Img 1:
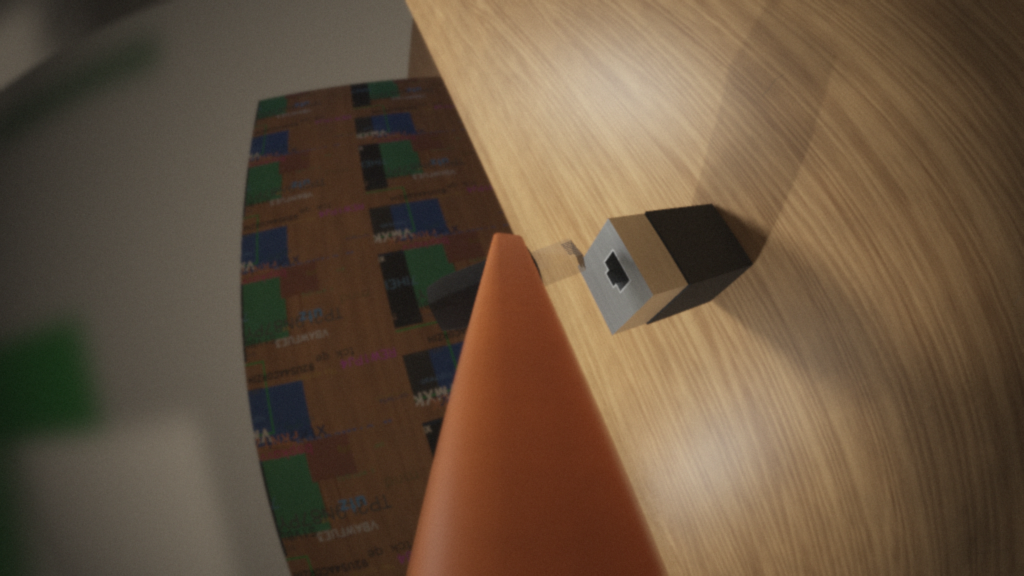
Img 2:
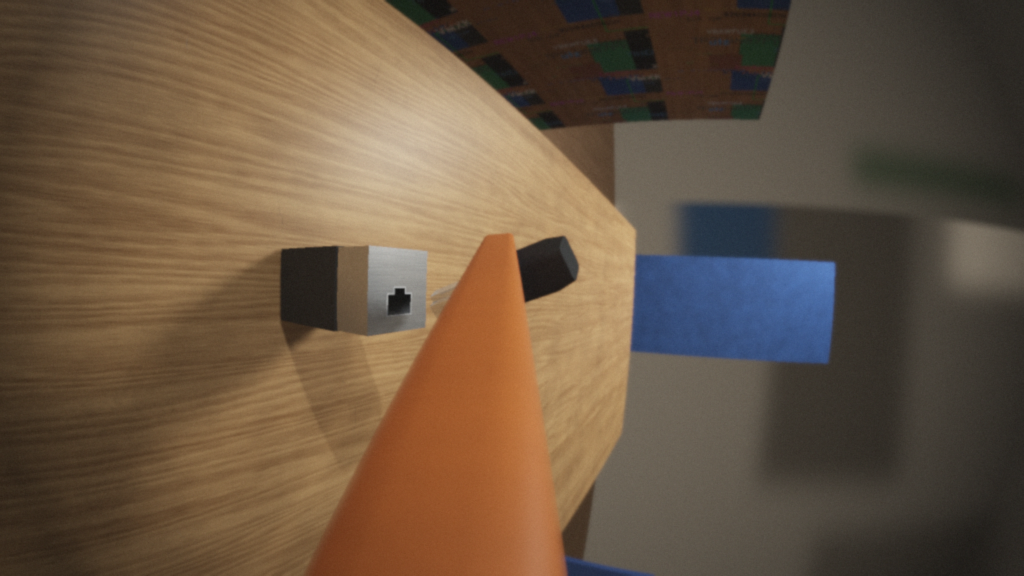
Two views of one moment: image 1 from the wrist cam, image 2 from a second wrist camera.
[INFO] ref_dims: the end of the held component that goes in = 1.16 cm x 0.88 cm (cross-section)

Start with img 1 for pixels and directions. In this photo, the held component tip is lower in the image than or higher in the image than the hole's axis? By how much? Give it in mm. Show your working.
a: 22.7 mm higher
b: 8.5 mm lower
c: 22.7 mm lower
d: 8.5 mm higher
Tip at (577, 253), hole at (616, 271)
Gap along the axis ≈ 11.5 mm
Pushed straight in, it lands at (605, 248)
Its miss has a component of 24.7 px toward the top of the picture
Scale that way ≈ 2.92 px/mm
Offset = 24.7 / 2.92 = 8.5 mm
=> d

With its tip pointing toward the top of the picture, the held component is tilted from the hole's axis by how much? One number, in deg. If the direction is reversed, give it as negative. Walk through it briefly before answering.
Tip at (577, 253)
50 mm back along its center line: (436, 308)
If it were straight, that would be at (429, 283)
The difference has a component of 25.6 px toward the bottom of the picture
At about 3.26 px/mm, that's 25.6 / 3.26 = 7.9 mm
Its tail end leans asin(7.9 / 50) = 9° that way, so its tip points toward the top of the picture
=> +9

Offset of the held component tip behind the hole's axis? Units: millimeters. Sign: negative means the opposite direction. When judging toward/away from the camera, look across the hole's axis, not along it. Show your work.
Img 1: tip at (577, 253), hole at (616, 271)
Img 2: tip at (440, 306), hole at (399, 304)
Let g be the gap along the axis, d the offset away from img 1's camera, and s the offset downward in img 1
s ≈ -8.5 mm
In img 1 it looks 11.3 mm out along the axis: 0.8 g + 0.6 d + 0.02 s = 11.3
In img 2 it looks -0.6 mm across the axis (down is positive): -0.93 d - 0.36 s = -0.6
Solving: g = 11.4 mm, d = 3.9 mm
=> +3.9

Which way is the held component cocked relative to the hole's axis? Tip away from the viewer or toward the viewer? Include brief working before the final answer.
If it were straight, the held component would be seen about 58° from end-on
It's seen about 77° from end-on
Its tail end leans 77 - 58 = 19° away from the viewer, so its tip points toward the viewer
=> toward

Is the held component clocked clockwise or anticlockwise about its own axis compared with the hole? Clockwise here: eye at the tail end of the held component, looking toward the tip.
anticlockwise
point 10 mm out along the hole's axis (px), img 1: (593, 276)
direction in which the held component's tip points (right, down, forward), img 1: [0.93, -0.36, 0.04]
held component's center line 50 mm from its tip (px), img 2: (567, 258)
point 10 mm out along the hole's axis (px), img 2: (420, 306)
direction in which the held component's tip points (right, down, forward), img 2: [-0.85, 0.31, 0.42]
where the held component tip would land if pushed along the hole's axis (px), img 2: (416, 304)
